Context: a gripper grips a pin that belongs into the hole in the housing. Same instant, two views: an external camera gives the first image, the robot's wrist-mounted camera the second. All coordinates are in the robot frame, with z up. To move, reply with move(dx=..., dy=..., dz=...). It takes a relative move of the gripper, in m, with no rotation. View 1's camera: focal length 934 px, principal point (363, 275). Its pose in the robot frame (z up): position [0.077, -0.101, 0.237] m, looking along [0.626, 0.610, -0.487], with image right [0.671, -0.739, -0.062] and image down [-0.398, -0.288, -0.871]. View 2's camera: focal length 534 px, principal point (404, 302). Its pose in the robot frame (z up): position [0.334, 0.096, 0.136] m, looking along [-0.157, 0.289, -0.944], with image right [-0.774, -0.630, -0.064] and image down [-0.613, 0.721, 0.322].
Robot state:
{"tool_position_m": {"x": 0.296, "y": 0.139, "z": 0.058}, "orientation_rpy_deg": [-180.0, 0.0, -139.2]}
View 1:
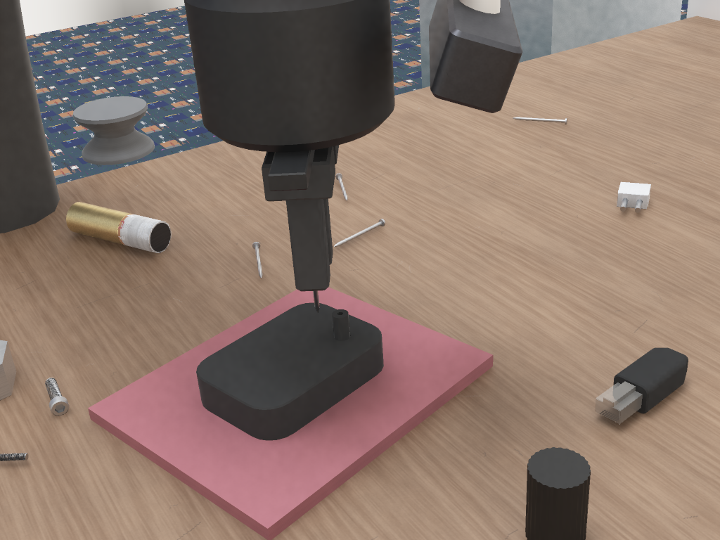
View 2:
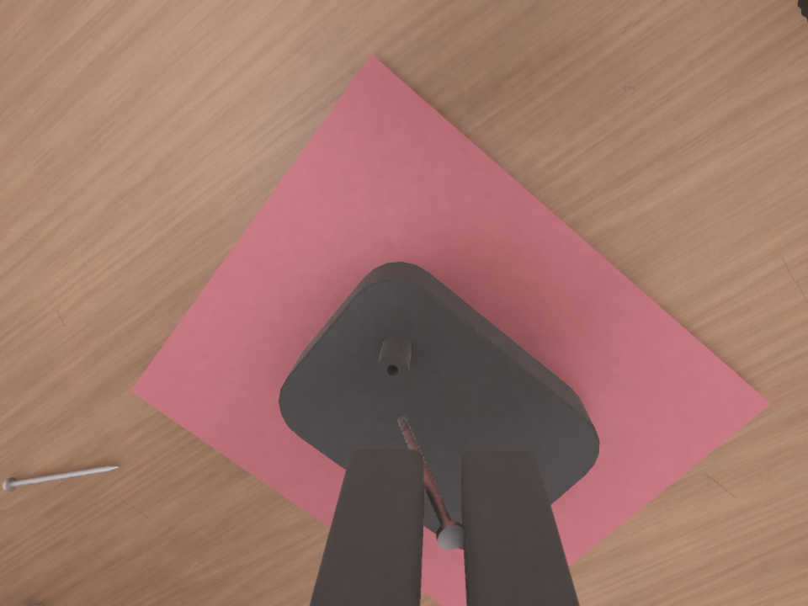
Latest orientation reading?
[-180.0, 0.0, -139.2]

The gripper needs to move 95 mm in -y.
move(dx=0.000, dy=-0.095, dz=0.000)

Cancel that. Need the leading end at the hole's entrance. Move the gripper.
move(dx=0.007, dy=-0.006, dz=-0.002)
